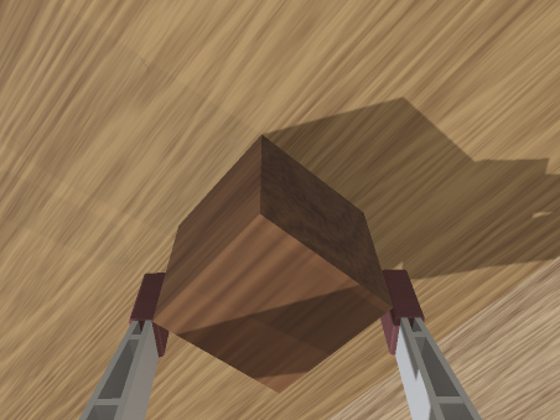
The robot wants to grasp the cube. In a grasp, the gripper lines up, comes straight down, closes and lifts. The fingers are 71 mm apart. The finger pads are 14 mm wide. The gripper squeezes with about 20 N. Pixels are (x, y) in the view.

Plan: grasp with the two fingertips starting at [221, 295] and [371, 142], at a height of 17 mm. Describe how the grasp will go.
It's held firmly, and lifts cleanly.
